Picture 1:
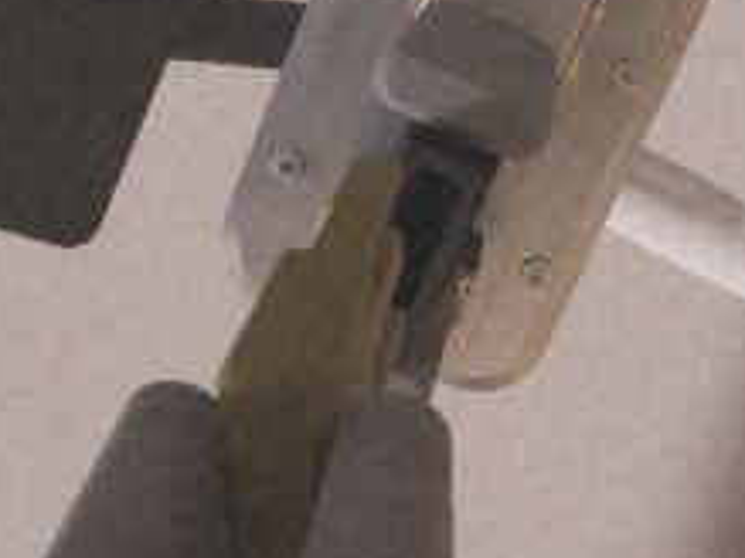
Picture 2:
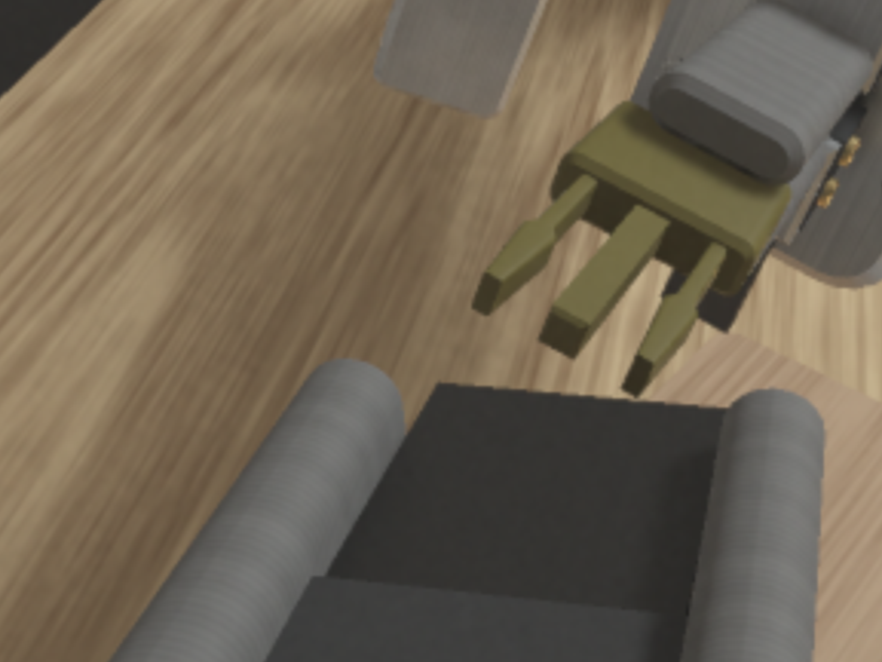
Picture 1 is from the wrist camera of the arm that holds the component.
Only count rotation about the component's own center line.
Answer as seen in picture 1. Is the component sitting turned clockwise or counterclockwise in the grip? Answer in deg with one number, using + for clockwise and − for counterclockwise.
0
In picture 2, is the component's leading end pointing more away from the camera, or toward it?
toward
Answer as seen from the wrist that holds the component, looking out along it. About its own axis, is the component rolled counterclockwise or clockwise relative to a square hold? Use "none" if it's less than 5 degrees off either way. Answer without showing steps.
none
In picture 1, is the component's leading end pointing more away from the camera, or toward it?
away
